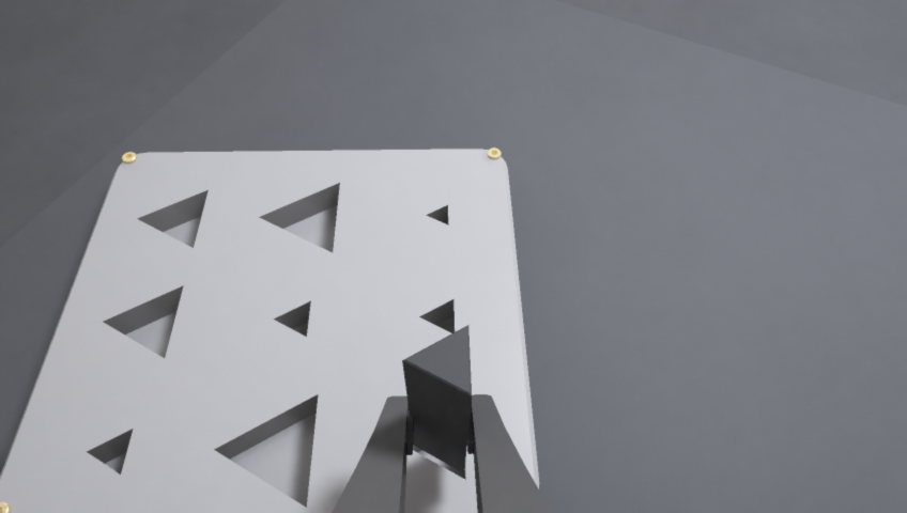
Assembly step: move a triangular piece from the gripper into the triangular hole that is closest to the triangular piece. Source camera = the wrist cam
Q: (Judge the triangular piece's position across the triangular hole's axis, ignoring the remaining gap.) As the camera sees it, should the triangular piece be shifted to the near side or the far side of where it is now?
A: the far side
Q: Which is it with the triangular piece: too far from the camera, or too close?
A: Too close to the camera, 3.3 mm.
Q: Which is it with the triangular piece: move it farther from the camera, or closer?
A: Move it farther from the camera, 3.3 mm.
